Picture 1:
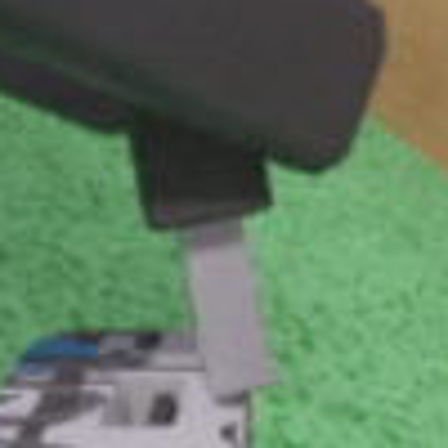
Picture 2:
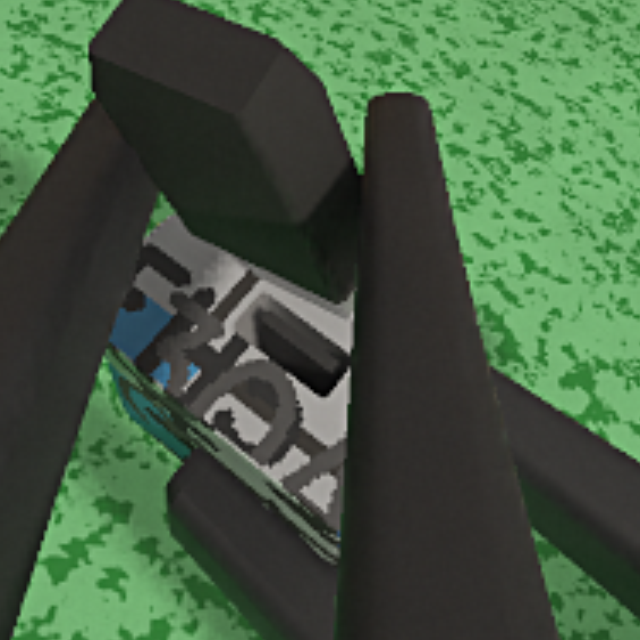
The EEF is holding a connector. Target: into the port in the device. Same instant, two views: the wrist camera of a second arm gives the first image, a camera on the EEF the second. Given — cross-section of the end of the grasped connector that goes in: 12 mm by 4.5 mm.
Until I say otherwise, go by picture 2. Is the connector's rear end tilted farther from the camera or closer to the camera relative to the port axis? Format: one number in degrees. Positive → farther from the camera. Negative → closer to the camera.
-5.2
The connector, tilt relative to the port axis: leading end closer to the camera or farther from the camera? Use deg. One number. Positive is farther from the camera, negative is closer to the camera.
5.2
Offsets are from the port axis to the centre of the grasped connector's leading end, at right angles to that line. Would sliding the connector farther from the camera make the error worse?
Yes
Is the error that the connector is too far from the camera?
Yes
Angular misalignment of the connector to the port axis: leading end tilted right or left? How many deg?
9.9° right
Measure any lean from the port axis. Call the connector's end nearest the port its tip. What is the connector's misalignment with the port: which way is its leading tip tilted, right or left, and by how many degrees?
Right, 9.9 degrees
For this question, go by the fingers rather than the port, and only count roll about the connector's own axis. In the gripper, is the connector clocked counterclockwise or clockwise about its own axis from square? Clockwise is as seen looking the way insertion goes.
Clockwise
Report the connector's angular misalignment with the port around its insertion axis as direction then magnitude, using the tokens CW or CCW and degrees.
CCW 8.0
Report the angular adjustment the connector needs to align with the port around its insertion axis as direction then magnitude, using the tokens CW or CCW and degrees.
CW 8.0
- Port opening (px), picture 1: (146, 399)
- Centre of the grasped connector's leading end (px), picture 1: (236, 376)
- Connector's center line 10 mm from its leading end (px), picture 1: (209, 239)
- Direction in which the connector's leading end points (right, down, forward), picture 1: [0.19, 0.98, 0.06]
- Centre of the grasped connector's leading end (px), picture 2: (310, 278)
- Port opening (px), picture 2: (292, 343)
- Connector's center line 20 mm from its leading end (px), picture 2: (265, 194)
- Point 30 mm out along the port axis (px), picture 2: (270, 176)
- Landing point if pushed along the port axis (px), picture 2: (311, 283)
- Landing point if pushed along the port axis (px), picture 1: (236, 389)
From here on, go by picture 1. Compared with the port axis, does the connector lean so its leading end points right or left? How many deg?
10.4° right
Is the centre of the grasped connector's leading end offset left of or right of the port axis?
Right
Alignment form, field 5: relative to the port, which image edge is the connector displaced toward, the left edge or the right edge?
Right edge
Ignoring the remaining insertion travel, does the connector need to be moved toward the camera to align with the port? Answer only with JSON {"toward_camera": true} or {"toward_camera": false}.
{"toward_camera": true}
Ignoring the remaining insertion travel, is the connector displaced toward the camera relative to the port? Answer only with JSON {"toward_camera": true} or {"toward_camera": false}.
{"toward_camera": false}
